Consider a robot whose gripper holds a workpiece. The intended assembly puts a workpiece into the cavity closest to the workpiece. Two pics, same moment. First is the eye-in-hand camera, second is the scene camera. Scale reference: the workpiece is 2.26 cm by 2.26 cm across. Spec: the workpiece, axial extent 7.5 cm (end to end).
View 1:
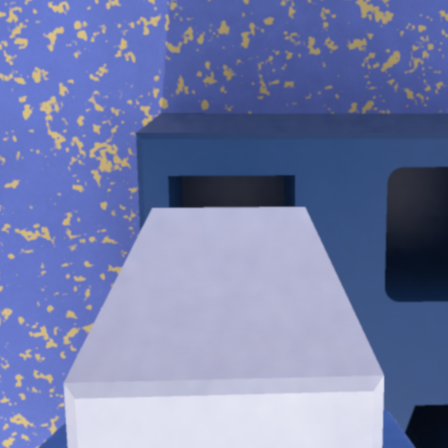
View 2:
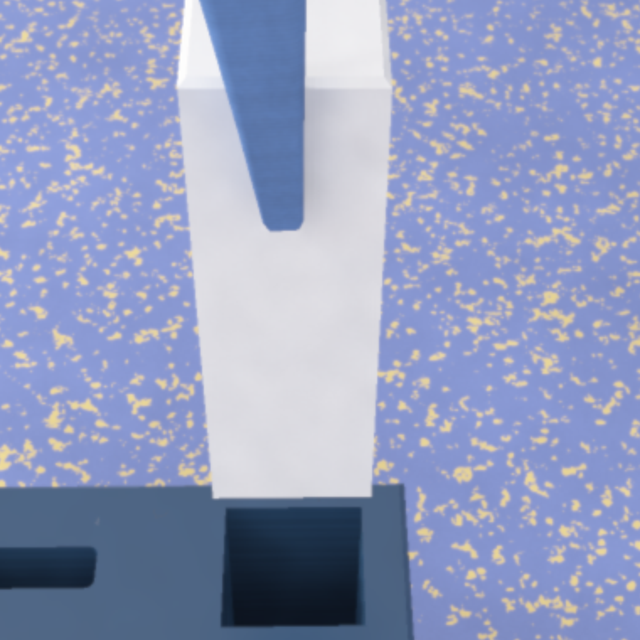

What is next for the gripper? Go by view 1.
It's lined up and straight, so push it straight in.
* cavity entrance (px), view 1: (232, 237)
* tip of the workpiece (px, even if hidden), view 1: (230, 279)
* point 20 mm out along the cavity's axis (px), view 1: (232, 260)
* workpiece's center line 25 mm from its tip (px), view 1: (230, 327)
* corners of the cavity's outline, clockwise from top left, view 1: (168, 175), (295, 175), (294, 296), (172, 298)
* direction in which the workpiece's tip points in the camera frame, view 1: [-0.08, -0.25, 0.97]
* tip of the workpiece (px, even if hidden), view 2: (292, 438)
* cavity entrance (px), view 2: (293, 564)
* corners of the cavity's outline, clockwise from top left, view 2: (225, 507), (361, 506), (365, 625), (220, 627)
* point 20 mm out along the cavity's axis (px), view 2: (292, 494)
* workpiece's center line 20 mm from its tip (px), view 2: (291, 350)
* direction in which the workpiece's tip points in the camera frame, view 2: [-0.03, 0.68, 0.73]
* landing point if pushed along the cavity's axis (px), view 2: (294, 563)
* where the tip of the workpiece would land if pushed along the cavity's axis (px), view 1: (231, 237)
